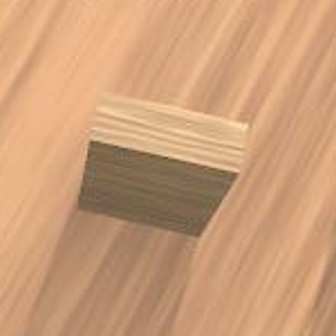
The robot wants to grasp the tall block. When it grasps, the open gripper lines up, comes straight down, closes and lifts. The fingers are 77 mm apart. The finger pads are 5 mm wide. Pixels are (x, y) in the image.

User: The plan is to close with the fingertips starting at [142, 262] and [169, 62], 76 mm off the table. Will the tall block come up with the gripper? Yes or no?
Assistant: Yes
